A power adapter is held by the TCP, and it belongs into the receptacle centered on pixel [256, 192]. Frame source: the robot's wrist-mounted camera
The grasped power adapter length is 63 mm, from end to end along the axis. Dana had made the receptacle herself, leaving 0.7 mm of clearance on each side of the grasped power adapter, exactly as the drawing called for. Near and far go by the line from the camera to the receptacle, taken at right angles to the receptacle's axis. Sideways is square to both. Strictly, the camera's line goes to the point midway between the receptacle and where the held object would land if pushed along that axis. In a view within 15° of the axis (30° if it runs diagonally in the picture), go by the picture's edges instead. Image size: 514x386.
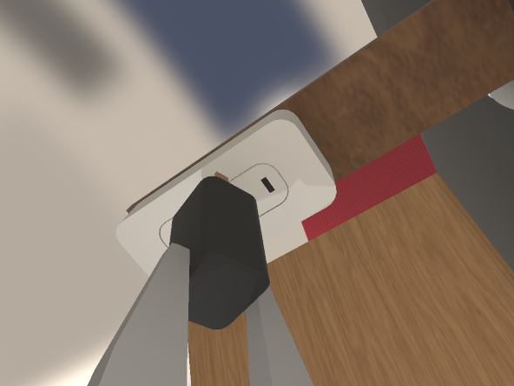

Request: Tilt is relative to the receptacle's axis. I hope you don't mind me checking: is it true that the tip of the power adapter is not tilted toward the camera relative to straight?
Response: No
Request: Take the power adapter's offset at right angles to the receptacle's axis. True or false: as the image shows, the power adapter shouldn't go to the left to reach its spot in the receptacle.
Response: True
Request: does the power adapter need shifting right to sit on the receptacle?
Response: yes
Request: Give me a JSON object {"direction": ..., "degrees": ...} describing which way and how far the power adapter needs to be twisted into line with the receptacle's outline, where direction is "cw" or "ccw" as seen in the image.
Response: {"direction": "cw", "degrees": 18}
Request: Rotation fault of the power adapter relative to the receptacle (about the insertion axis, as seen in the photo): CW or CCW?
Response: CCW
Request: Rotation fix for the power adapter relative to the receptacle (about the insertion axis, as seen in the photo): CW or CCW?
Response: CW
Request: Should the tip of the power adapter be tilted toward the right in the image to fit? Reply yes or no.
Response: yes
